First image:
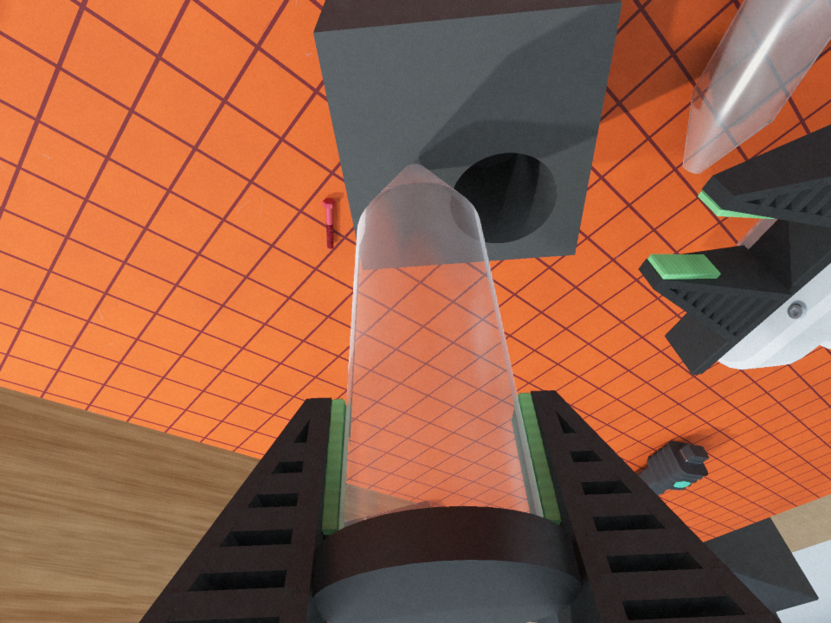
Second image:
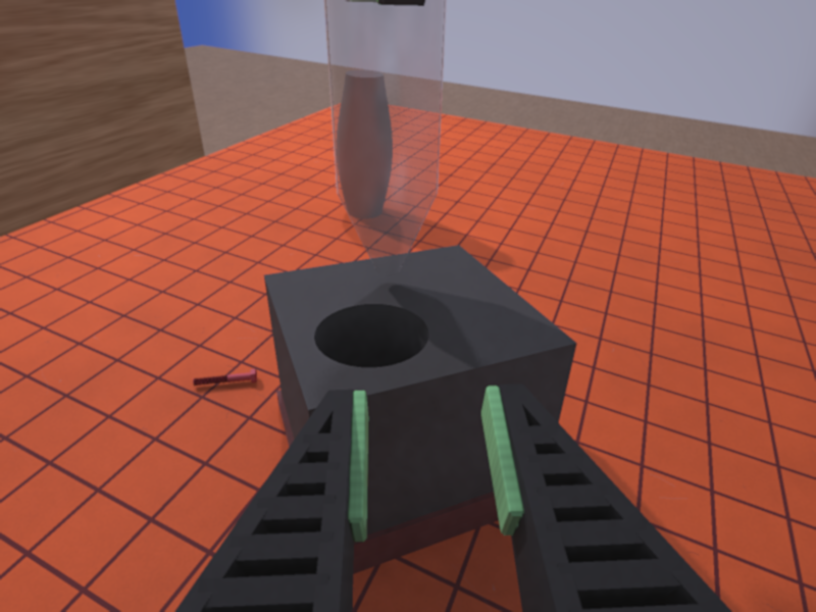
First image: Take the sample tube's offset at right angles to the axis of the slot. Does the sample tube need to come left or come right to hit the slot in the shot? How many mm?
Right, 22.3 mm
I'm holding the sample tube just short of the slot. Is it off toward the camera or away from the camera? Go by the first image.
It's off toward the camera.
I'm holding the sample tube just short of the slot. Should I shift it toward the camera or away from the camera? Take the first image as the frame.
I should shift it away from the camera.
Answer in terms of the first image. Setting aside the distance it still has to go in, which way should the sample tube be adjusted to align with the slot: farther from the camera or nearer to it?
Farther
